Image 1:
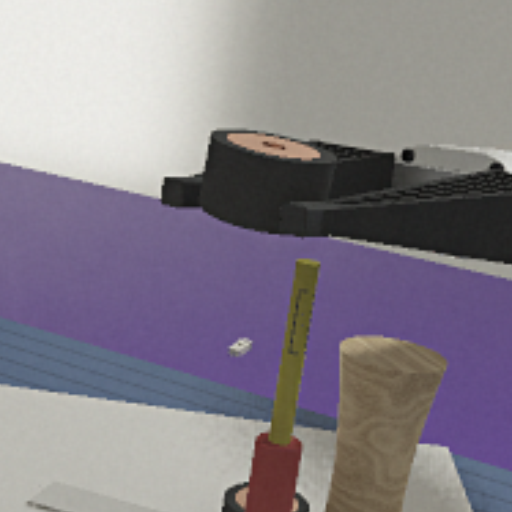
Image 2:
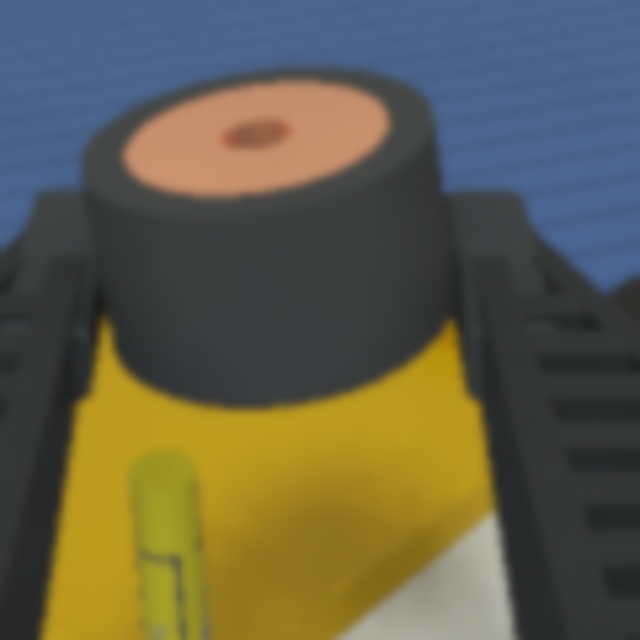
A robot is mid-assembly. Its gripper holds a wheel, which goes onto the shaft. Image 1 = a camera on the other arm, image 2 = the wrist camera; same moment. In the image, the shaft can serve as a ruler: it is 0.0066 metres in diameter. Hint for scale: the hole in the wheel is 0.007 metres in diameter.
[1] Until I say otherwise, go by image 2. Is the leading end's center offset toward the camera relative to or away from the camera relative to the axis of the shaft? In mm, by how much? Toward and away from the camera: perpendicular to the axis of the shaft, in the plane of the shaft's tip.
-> Away, 8.0 mm

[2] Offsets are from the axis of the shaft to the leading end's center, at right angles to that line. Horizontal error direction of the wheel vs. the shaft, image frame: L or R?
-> R

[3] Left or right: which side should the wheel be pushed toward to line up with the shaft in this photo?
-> left

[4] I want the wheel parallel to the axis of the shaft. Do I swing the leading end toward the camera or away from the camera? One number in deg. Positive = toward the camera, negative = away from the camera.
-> -1

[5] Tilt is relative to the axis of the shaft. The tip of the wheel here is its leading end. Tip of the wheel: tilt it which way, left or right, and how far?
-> 5° to the left

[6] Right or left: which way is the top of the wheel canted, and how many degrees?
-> Left, 5 degrees
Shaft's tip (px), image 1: (308, 261)
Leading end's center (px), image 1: (259, 216)
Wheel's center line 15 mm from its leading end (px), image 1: (270, 162)
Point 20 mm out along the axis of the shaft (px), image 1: (320, 189)
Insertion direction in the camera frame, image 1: [-0.13, 0.94, 0.31]
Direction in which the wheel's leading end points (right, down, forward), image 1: [-0.19, 0.91, 0.37]
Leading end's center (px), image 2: (284, 317)
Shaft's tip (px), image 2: (162, 469)
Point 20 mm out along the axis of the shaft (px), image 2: (146, 281)
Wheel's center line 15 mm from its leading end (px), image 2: (263, 178)
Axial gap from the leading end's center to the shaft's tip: 10.5 mm
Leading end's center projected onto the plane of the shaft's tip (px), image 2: (290, 411)
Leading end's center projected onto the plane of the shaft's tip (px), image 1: (254, 253)
